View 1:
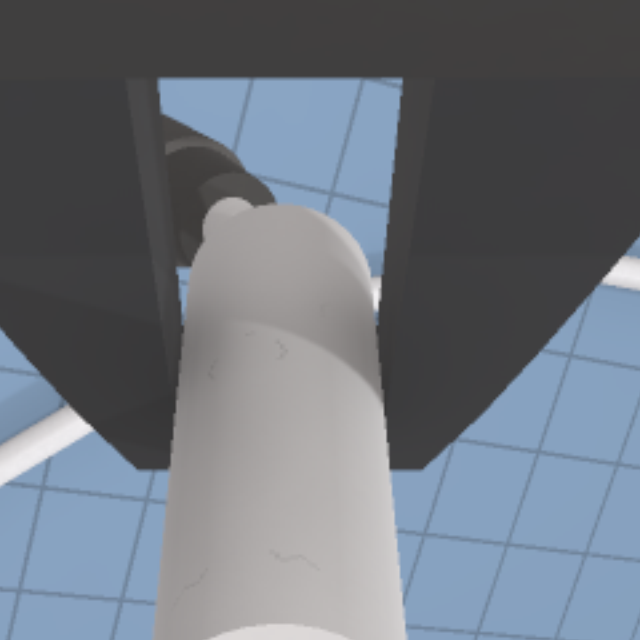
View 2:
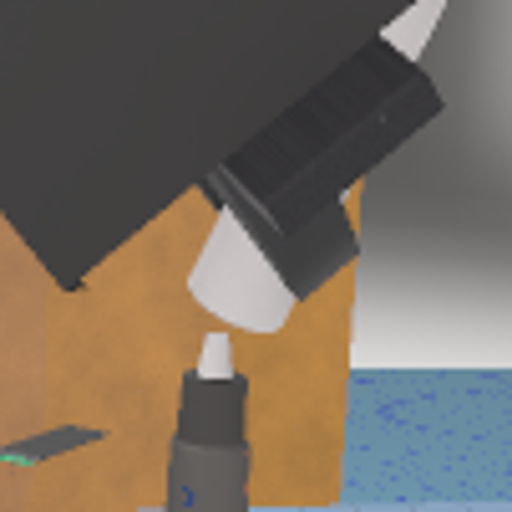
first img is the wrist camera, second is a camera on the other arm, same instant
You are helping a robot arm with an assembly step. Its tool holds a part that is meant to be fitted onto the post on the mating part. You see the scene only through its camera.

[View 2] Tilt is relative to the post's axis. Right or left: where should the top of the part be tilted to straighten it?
left
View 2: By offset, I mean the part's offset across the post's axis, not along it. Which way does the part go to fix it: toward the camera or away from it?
Toward the camera, 1.8 mm.
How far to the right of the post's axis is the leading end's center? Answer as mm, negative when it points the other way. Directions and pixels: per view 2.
2.0
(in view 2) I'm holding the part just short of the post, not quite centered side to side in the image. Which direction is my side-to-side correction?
Leftward.
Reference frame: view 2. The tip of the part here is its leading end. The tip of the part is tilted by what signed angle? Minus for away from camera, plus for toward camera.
-14°
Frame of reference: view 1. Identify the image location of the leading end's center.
(279, 289)
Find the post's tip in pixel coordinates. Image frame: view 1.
(257, 244)
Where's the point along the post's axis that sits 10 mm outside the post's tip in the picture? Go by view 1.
(308, 275)
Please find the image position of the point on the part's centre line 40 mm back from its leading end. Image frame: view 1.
(279, 582)
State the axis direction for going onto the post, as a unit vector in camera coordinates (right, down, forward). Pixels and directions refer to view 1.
[-0.39, -0.43, 0.82]
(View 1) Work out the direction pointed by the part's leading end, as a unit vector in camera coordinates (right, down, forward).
[0.01, -0.61, 0.79]
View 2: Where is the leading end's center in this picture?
(234, 303)
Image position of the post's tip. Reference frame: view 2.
(217, 334)
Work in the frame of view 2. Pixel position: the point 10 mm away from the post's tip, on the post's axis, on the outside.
(222, 261)
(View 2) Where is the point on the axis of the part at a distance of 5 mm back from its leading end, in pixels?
(249, 273)
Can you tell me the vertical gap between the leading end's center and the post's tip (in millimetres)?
4.0 mm
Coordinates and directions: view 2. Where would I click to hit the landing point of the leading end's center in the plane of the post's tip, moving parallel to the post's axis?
(232, 332)
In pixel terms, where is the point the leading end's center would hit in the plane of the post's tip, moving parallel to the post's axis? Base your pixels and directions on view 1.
(260, 276)
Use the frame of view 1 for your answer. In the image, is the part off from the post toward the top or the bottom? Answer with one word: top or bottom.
bottom
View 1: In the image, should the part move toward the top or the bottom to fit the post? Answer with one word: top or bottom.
top
